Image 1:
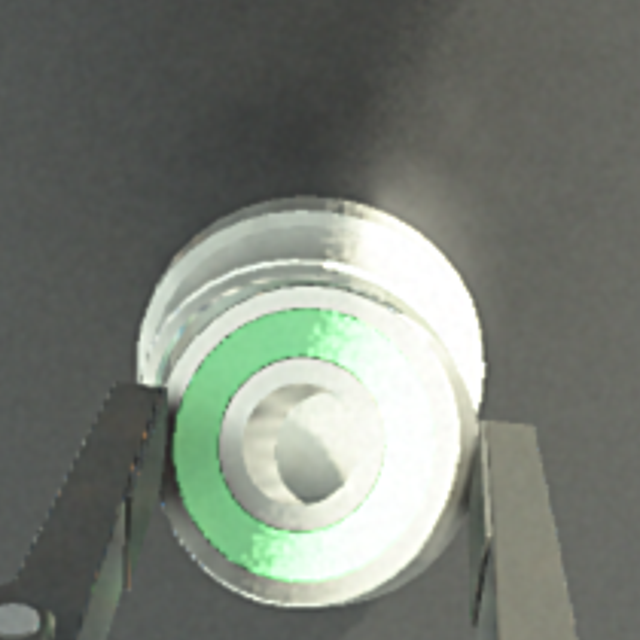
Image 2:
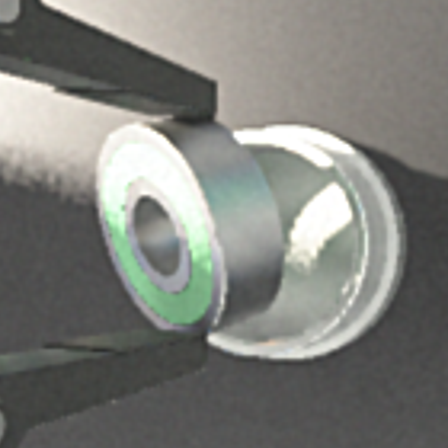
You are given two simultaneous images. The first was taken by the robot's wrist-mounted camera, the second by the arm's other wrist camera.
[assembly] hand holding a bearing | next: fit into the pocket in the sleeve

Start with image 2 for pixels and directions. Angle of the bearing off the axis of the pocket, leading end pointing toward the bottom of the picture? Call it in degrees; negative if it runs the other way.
-17
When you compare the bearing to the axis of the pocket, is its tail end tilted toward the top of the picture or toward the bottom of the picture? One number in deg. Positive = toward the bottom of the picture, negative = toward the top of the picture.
17
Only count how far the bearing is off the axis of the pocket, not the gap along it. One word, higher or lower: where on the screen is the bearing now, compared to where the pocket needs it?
higher
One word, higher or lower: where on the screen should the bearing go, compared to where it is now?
lower
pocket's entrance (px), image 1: (302, 416)
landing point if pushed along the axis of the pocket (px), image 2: (248, 221)
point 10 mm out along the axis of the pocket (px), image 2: (231, 243)
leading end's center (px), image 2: (217, 219)
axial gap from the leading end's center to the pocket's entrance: 11.9 mm
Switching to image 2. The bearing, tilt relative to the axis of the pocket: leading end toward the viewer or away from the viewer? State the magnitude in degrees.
toward, 31 degrees
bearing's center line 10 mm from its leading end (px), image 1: (303, 445)
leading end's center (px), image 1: (329, 451)
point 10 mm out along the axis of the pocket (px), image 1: (296, 453)
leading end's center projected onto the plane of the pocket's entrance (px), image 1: (335, 406)
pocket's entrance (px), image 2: (257, 243)
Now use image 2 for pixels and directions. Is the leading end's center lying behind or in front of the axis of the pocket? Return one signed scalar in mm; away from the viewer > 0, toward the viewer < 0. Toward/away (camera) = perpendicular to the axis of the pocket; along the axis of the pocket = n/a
1.9
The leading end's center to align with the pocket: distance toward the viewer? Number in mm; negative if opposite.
1.9
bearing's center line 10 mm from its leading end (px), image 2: (163, 234)
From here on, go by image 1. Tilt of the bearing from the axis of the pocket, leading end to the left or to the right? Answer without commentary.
right
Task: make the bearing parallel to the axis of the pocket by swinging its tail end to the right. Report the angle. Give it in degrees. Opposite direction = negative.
18
